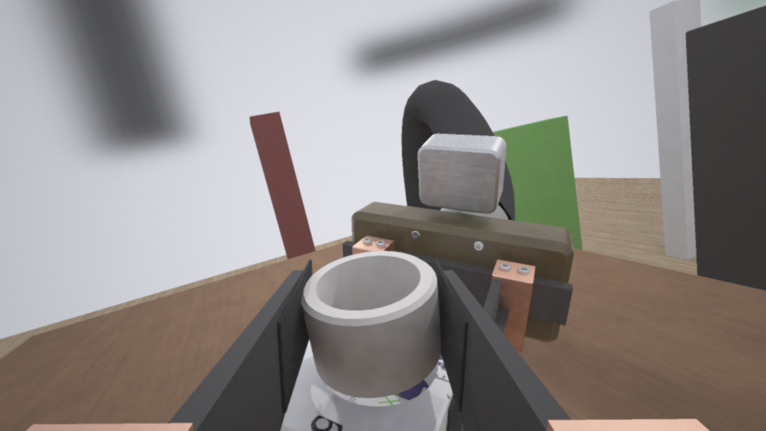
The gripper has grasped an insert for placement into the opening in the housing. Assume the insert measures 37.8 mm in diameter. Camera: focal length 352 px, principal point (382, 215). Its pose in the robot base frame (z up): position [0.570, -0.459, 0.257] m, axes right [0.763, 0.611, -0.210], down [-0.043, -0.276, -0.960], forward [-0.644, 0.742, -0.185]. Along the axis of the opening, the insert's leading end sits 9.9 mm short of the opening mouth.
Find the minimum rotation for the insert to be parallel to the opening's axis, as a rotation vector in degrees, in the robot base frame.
[-6, 5, 1]

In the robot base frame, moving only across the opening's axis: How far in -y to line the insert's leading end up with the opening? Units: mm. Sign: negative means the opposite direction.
-5

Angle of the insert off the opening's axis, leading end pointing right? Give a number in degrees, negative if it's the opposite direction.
7

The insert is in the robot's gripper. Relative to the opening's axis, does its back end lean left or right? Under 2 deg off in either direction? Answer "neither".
left

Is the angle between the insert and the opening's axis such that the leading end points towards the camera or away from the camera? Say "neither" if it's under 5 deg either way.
neither

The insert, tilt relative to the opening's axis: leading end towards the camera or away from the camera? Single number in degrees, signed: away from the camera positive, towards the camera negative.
2

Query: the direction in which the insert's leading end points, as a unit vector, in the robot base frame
[-0.17, 0.06, -0.98]

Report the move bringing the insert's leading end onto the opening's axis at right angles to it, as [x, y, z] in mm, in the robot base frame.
[-4.1, 5.4, 0.7]

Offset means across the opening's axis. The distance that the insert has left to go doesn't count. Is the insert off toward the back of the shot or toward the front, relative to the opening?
Toward the front
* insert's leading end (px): (377, 345)
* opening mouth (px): (378, 358)
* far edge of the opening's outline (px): (378, 323)
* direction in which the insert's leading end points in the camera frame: [0.12, 0.94, 0.33]
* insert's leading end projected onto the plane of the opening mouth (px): (377, 373)
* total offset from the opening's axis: 7 mm
